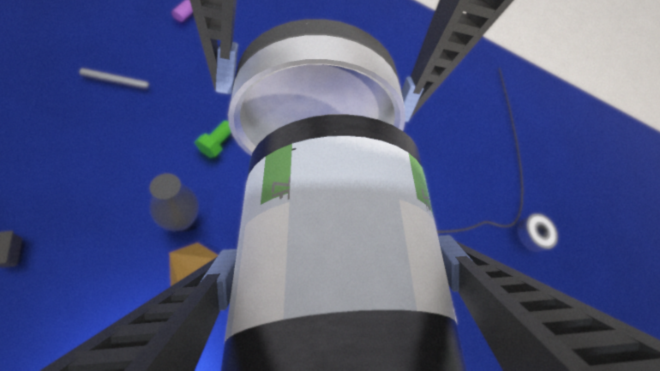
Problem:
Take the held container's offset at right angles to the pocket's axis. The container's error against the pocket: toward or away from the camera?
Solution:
Toward
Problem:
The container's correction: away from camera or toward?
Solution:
Away from the camera.
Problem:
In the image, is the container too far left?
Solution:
No
